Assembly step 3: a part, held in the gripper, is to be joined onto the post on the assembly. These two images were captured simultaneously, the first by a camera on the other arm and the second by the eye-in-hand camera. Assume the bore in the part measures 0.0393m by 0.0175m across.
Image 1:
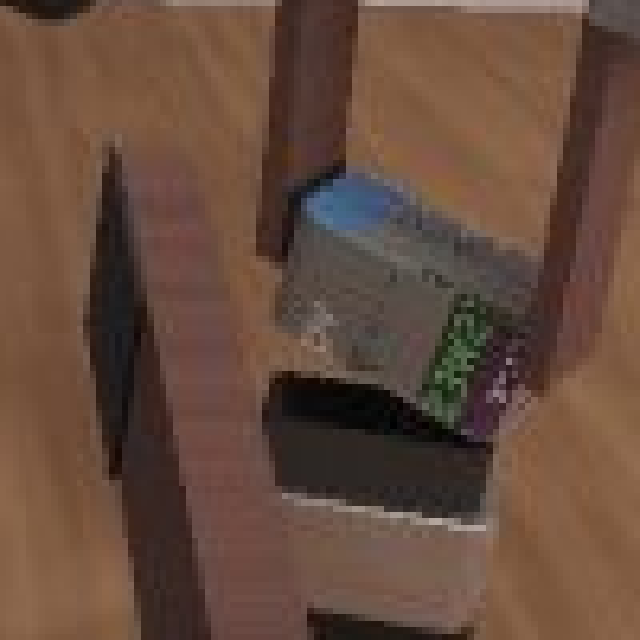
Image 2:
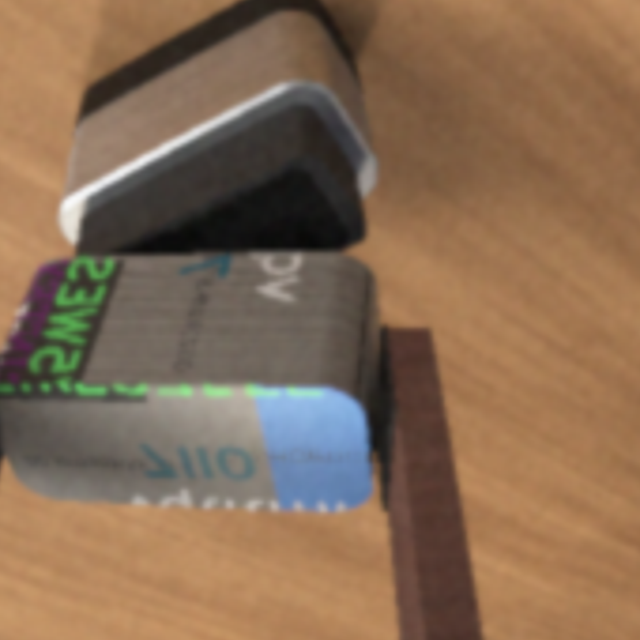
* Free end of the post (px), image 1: (381, 410)
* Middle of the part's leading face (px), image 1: (401, 356)
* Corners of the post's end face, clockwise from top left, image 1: (273, 368), (497, 404), (494, 454), (258, 416)
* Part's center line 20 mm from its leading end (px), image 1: (438, 252)
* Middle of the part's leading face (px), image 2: (207, 318)
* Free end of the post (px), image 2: (216, 256)
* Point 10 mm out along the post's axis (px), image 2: (216, 309)
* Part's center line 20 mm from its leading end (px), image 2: (175, 443)
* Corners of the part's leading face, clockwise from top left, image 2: (25, 257), (374, 250), (385, 377), (70, 375)
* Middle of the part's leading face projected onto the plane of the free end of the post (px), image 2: (207, 266)
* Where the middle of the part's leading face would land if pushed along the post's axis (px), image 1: (392, 409)

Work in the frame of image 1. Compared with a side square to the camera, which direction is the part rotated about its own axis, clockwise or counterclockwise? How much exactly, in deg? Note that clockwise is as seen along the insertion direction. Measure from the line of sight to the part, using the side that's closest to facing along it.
Clockwise, 16.7 degrees

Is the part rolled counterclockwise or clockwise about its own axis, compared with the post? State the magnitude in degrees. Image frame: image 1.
Clockwise, 22.4 degrees

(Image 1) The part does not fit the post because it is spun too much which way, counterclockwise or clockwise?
clockwise

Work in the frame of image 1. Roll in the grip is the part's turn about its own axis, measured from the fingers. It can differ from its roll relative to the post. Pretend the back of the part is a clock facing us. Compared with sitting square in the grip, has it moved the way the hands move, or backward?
It has moved backward, 7.2°.

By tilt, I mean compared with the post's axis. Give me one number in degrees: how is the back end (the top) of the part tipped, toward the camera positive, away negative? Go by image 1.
+5.2°

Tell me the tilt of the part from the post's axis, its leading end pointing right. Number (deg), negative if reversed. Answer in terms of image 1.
-9.0

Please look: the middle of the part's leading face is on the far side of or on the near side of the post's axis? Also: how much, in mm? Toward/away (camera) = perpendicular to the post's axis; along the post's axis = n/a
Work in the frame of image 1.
Far side, 1 mm
